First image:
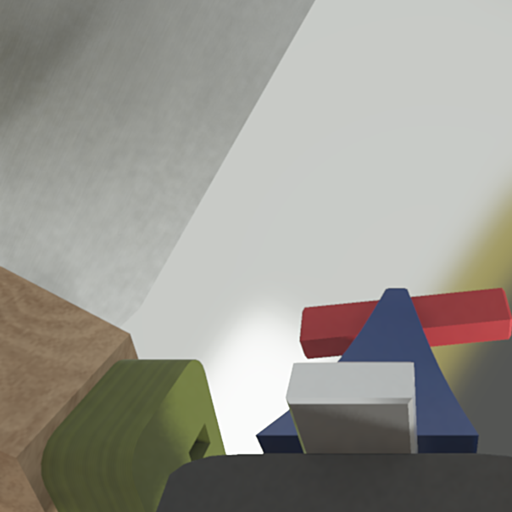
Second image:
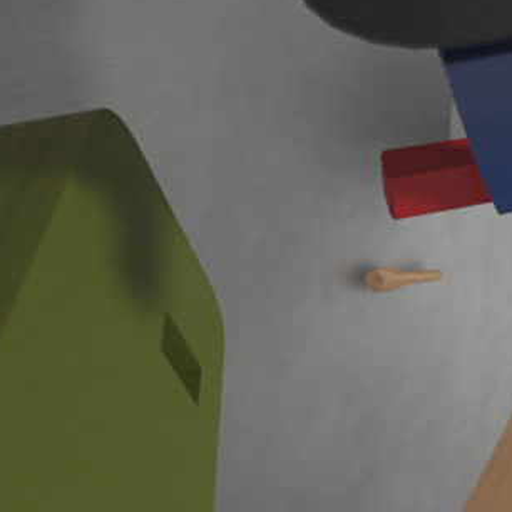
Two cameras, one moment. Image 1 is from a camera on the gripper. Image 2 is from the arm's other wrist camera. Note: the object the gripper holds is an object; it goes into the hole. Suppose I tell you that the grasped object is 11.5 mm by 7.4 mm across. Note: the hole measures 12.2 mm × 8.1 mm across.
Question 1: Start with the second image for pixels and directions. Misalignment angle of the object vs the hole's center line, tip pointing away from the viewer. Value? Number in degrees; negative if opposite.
-6

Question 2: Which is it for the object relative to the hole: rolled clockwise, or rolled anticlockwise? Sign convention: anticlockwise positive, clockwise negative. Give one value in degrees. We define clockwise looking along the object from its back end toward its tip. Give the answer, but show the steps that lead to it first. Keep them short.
Across its tip, its midline runs from (381, 175) to (388, 198)
Matched to the hole, that would run from (382, 179) to (388, 194)
So it's rolled about 16° anticlockwise
Answer: 16

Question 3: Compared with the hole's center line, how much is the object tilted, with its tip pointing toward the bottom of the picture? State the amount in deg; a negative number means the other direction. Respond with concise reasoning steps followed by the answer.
Tip at (385, 186)
10 mm back along its center line: (435, 178)
If it were straight, that would be at (435, 176)
The difference has a component of 1.3 px toward the bottom of the picture
At about 5.24 px/mm, that's 1.3 / 5.24 = 0.2 mm
Its back end leans asin(0.2 / 10) = 1° that way, so its tip points toward the top of the picture
Answer: -1

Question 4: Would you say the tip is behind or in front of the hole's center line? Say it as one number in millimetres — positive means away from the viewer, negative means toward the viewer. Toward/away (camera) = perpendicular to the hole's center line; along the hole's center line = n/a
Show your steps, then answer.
The second image: tip at (385, 186), hole at (182, 359)
The first image: tip at (303, 333), hole at (200, 447)
Let g be the gap along the axis, d the offset away from the second image's camera, and s the offset downward in the second image
s ≈ -20.4 mm
In the second image it looks 41.9 mm out along the axis: 0.95 g + 0.32 d + 0.03 s = 41.9
In the first image it looks -28.4 mm across the axis (down is positive): -0.99 d - 0.16 s = -28.4
Solving: g = 34.0 mm, d = 32.0 mm
Answer: 32.0
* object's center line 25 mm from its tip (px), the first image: (399, 323)
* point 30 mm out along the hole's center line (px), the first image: (303, 447)
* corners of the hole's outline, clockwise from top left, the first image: (204, 422), (210, 443), (194, 473), (188, 452)
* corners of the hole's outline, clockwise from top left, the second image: (166, 309), (201, 367), (198, 407), (159, 348)
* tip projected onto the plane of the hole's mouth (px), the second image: (204, 223)
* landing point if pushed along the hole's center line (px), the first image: (170, 333)

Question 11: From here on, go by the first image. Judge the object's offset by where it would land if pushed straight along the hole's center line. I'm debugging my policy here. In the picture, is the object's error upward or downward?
Upward

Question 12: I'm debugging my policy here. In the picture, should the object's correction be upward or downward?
Downward
